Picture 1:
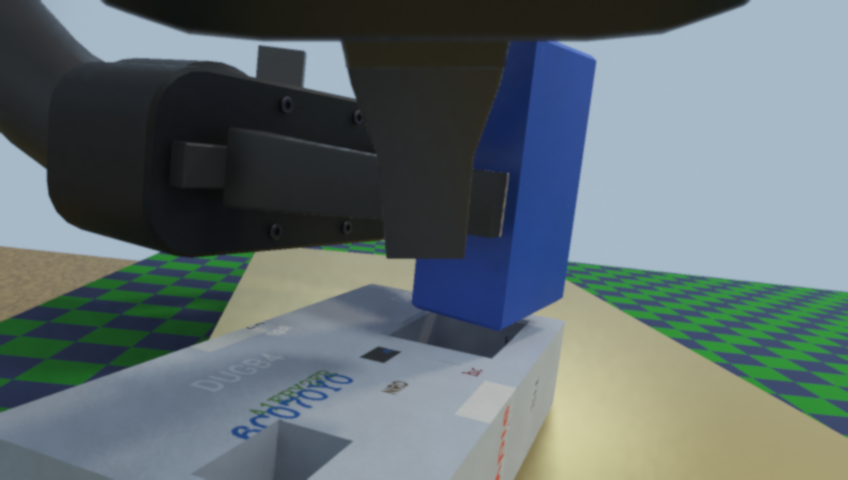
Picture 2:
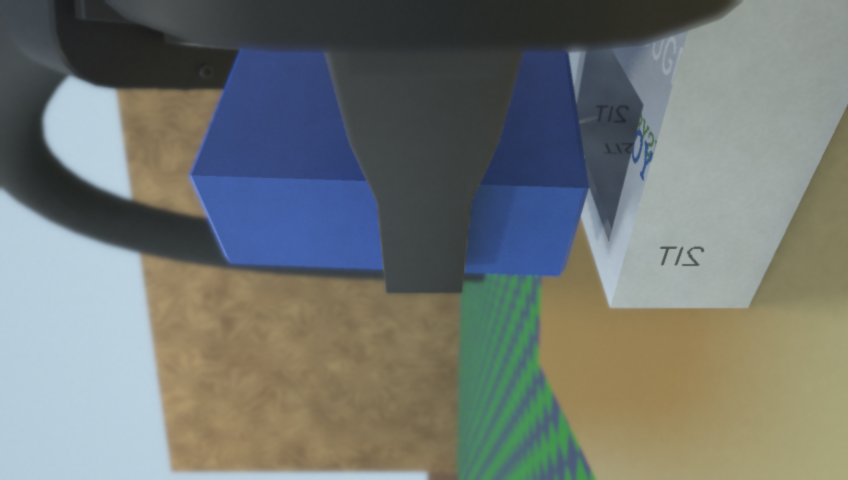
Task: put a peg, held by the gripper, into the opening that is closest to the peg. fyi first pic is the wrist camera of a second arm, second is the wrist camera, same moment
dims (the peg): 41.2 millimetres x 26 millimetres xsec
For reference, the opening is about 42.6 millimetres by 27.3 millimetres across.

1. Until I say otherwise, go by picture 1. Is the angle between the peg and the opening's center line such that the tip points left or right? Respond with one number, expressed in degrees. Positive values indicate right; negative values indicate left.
1
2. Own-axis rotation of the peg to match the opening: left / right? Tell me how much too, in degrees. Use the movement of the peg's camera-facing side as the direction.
Right, 12°
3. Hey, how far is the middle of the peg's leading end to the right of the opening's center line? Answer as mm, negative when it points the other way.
7.3
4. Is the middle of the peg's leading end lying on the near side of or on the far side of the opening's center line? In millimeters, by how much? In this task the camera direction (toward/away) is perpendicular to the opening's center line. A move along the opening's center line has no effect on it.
Far side, 3.9 mm
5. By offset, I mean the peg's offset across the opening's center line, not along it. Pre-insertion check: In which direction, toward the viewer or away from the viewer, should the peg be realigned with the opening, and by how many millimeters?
Toward the viewer, 3.9 mm
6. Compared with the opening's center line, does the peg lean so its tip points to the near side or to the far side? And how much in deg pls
Far side, 3°
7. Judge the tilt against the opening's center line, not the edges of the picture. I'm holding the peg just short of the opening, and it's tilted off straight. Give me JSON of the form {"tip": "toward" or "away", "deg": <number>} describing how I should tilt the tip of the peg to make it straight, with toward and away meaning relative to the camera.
{"tip": "toward", "deg": 3}
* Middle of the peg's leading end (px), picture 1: (491, 304)
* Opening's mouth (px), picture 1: (461, 326)
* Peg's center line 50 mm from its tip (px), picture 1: (513, 121)
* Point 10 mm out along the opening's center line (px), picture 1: (465, 291)
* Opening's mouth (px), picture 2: (597, 118)
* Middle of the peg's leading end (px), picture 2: (567, 158)
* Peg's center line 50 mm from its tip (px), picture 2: (325, 150)
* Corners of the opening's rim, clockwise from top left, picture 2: (587, 14), (640, 107), (608, 235), (568, 125)
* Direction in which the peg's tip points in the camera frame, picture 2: [1.00, 0.04, -0.05]
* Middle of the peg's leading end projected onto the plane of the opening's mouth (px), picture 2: (598, 158)
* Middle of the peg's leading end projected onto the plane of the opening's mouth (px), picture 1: (488, 326)
